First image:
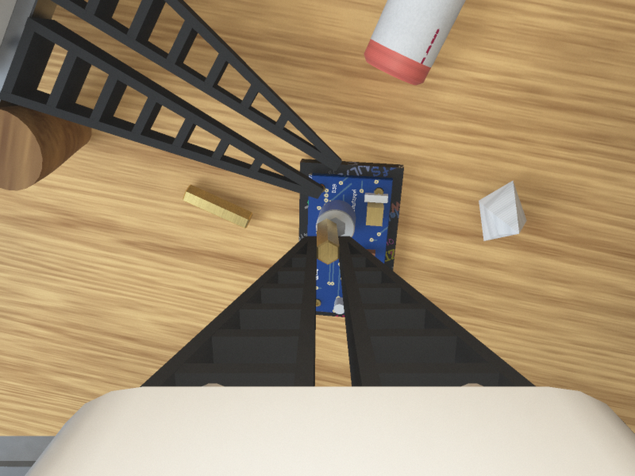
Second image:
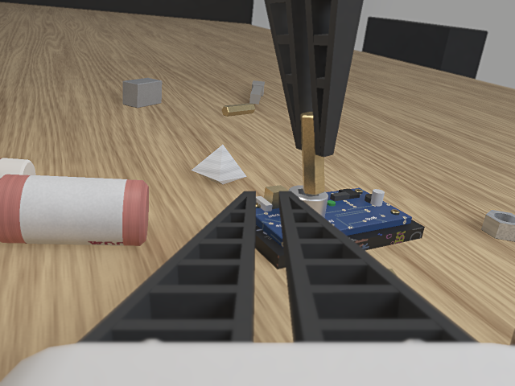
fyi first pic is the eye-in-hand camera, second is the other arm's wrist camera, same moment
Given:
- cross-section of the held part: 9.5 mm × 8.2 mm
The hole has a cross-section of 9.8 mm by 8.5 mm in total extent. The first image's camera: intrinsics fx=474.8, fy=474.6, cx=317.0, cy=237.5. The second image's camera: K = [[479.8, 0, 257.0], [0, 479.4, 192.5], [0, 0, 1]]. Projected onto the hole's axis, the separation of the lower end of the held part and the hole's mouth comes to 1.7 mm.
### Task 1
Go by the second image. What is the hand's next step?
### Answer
Swing the held part's back end 10° right, pivoting on its tip. Turn it 2° clockwise, as seen from its back end. Move the held part 2.1 mm left and 2.8 mm farther from the camera. Then push it straight in.
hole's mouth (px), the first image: [335, 227]
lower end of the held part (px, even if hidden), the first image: [326, 228]
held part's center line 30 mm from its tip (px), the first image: [327, 251]
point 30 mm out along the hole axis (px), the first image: [328, 259]
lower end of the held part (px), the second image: [313, 191]
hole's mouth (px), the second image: [308, 192]
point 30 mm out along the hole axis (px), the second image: [319, 121]
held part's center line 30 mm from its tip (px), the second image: [311, 119]
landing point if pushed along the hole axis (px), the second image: [313, 195]
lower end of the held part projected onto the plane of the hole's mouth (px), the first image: [327, 227]
